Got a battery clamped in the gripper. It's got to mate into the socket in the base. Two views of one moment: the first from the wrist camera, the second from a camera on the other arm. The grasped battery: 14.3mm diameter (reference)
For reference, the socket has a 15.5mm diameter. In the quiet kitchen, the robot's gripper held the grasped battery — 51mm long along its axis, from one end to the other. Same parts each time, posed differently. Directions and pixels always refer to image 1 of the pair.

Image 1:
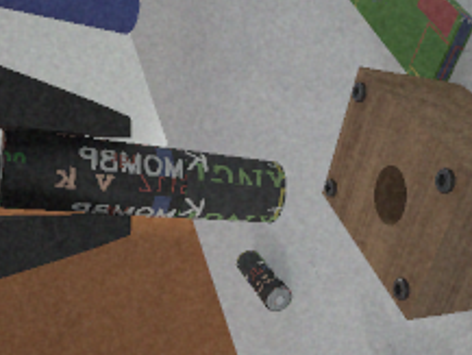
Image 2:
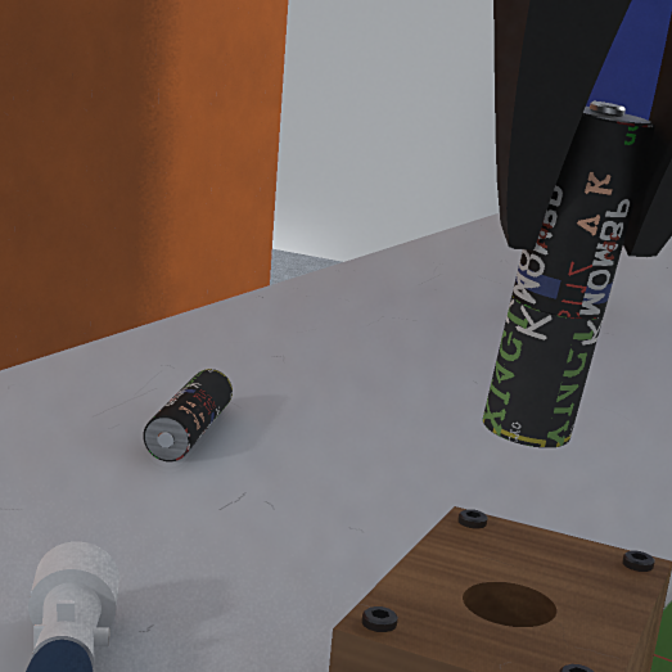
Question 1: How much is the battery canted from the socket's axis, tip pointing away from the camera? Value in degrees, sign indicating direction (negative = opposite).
3
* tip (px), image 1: (273, 192)
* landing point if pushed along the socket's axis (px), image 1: (377, 193)

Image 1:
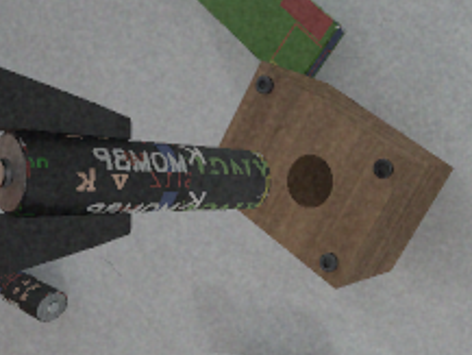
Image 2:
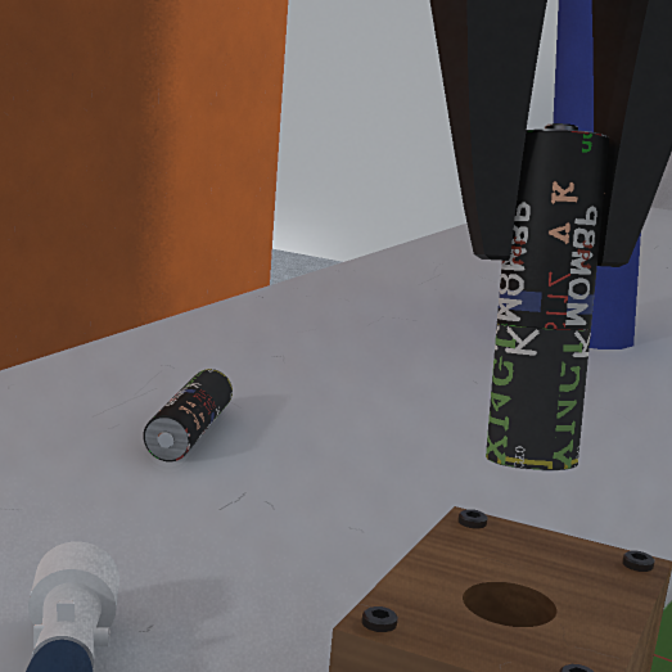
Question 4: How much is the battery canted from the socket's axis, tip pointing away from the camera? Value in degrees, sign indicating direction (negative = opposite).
-11
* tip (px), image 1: (251, 179)
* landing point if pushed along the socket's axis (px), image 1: (309, 181)

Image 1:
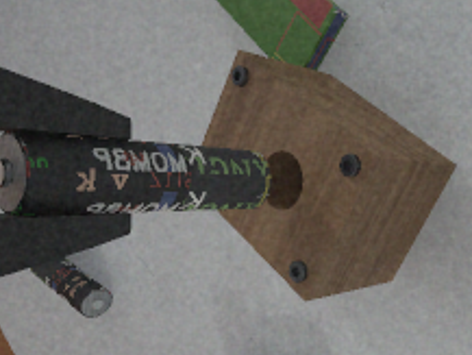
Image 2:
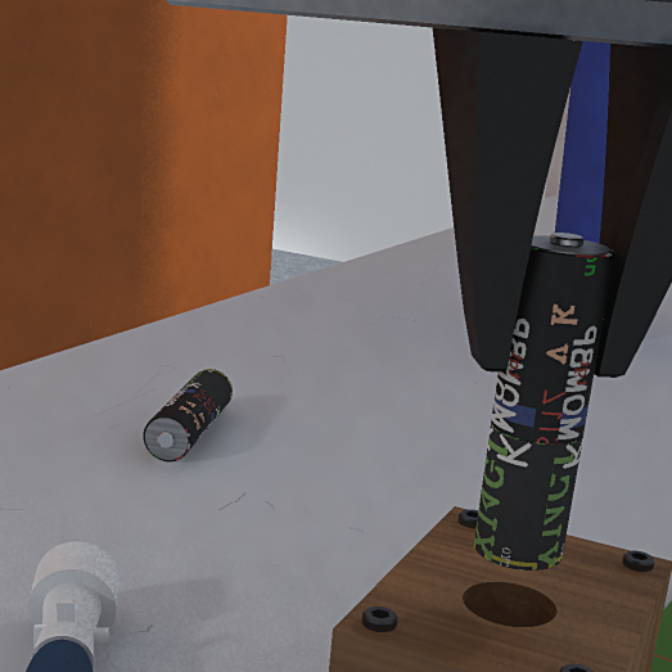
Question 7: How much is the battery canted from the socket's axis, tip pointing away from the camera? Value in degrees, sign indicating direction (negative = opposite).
0
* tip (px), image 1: (251, 179)
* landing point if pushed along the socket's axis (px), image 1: (281, 180)

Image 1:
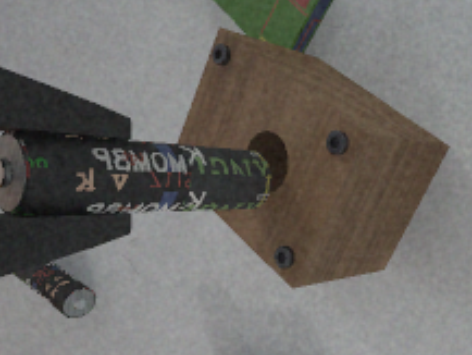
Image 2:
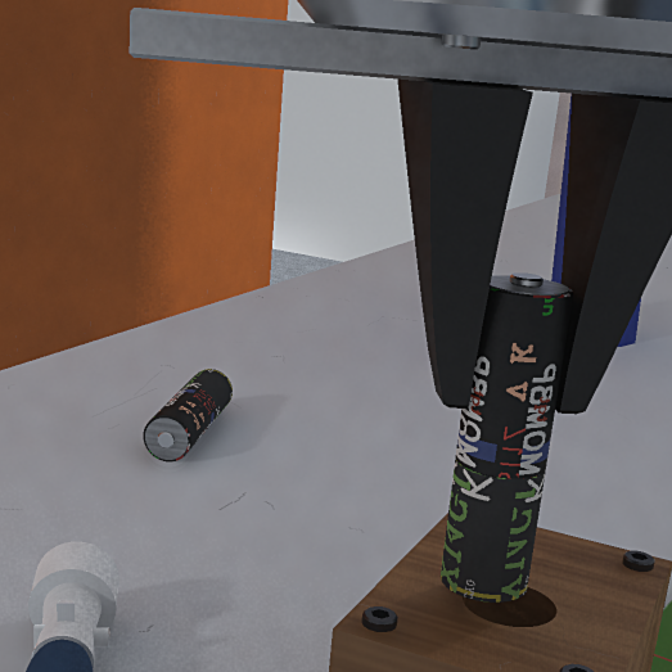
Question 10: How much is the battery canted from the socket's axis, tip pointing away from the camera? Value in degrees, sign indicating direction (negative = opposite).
-1
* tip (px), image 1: (252, 179)
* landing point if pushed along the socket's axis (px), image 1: (260, 180)
